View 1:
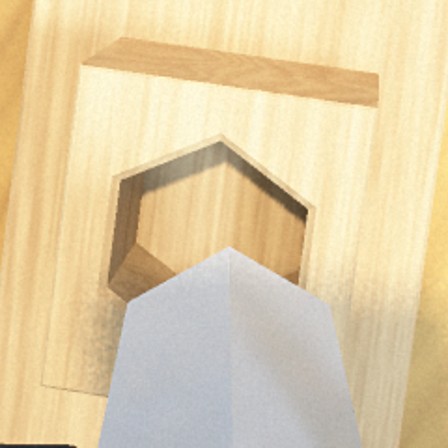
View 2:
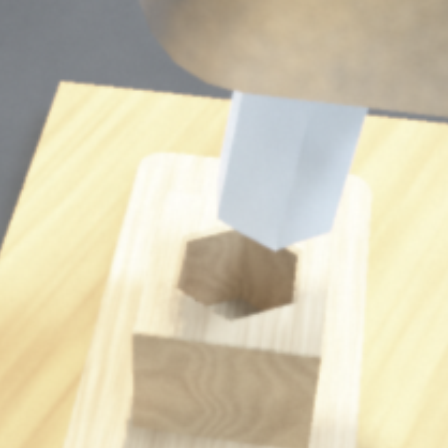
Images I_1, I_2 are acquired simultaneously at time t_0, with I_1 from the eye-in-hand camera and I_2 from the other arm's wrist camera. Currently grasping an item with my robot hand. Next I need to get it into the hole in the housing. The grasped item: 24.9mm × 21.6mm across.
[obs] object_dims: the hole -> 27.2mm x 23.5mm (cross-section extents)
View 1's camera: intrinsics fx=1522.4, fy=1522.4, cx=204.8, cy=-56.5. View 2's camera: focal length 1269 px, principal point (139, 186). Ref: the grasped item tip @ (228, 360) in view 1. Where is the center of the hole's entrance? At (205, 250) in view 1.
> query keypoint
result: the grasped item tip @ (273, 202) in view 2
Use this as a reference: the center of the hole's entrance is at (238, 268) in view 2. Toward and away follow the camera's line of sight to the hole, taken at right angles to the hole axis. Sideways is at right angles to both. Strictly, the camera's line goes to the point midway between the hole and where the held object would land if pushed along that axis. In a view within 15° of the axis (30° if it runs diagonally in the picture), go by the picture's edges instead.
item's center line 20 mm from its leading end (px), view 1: (228, 432)
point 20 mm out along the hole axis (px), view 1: (184, 296)
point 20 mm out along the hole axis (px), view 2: (244, 197)
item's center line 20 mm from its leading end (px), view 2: (292, 122)
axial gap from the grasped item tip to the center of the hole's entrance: 24.1 mm
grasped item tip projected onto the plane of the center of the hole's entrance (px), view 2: (264, 289)
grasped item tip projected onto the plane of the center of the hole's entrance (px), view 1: (247, 297)
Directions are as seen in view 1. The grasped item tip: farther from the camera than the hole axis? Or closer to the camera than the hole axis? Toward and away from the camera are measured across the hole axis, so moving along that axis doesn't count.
farther
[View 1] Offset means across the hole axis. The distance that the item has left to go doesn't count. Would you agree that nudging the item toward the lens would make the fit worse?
No
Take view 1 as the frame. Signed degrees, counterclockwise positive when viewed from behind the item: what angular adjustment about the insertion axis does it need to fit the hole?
-7
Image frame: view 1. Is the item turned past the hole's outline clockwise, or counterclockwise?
counterclockwise
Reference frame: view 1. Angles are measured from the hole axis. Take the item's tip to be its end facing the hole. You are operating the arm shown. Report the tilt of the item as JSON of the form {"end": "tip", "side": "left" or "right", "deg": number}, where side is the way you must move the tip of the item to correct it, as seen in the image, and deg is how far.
{"end": "tip", "side": "right", "deg": 6}
